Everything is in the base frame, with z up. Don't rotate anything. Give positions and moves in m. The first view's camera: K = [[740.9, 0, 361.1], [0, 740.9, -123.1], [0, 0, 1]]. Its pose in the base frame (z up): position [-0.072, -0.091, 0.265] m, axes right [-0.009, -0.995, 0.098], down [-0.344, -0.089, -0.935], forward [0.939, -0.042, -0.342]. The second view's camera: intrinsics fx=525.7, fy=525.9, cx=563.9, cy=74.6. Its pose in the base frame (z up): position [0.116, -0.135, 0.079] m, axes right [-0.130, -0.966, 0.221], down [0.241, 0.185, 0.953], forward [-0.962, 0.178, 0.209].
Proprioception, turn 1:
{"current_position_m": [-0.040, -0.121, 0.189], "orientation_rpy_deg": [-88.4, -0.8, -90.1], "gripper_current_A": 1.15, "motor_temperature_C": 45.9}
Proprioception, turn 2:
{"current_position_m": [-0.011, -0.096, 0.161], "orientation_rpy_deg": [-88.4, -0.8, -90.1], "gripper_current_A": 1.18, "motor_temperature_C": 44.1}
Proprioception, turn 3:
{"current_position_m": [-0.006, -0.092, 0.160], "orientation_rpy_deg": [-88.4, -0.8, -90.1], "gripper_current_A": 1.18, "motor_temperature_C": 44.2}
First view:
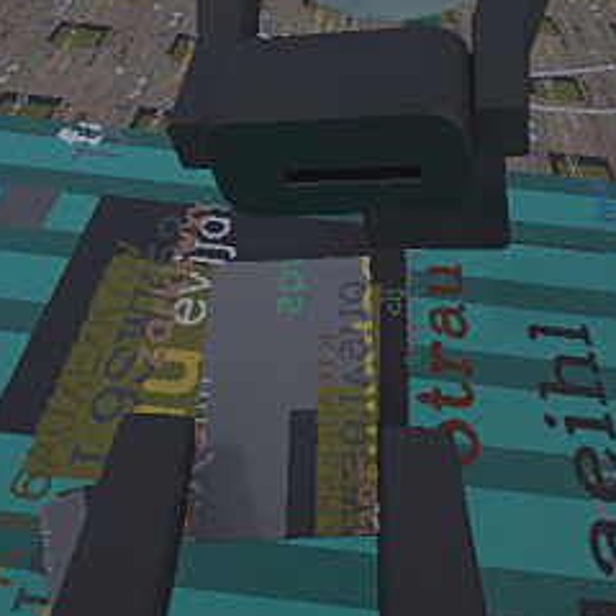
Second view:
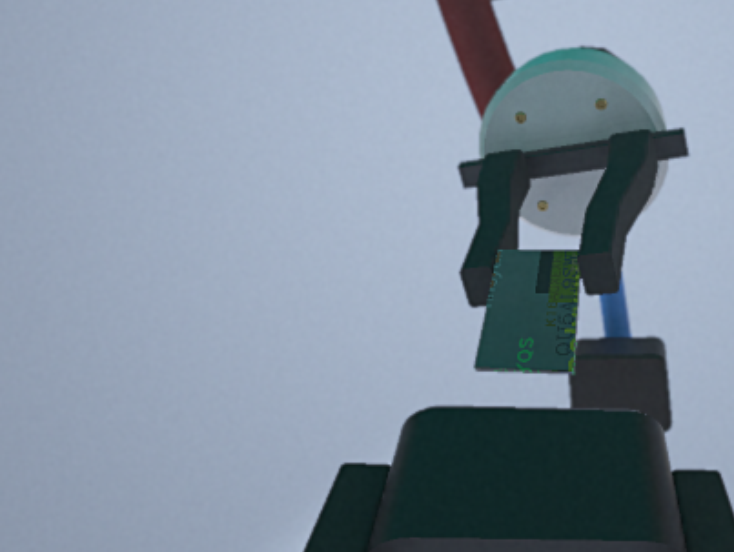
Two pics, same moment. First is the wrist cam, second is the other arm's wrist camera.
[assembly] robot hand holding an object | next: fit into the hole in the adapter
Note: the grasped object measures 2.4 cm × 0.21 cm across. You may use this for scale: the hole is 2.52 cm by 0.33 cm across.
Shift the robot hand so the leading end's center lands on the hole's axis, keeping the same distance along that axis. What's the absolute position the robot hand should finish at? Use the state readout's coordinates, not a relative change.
[-0.006, -0.099, 0.155]

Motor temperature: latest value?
44.2 C
